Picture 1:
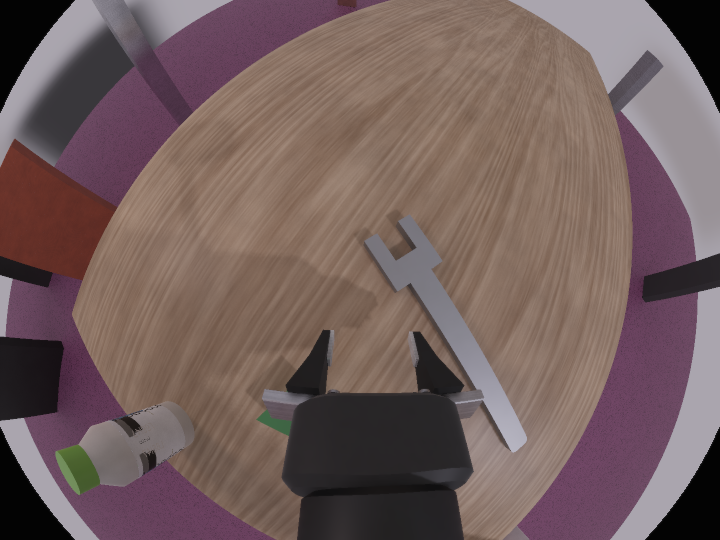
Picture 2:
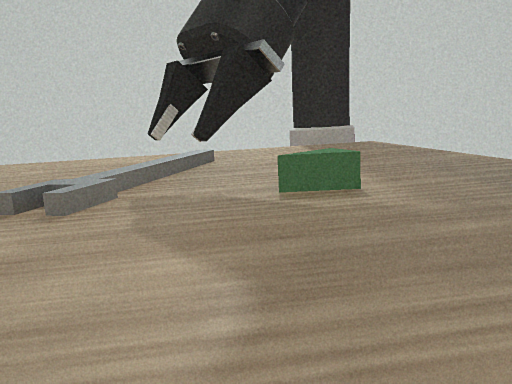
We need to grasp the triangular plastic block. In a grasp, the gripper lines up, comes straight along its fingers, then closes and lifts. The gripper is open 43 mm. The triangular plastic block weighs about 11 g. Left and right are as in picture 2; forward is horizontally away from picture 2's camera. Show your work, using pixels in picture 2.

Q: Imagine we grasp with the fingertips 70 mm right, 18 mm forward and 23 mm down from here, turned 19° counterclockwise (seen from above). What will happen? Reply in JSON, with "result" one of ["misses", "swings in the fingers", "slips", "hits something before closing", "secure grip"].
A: Open fingertips: [267, 167] and [332, 168]
Their height above the table: 8 mm
Way in: a finger hits the triangular plastic block at [335, 152].
Answer: {"result": "hits something before closing"}
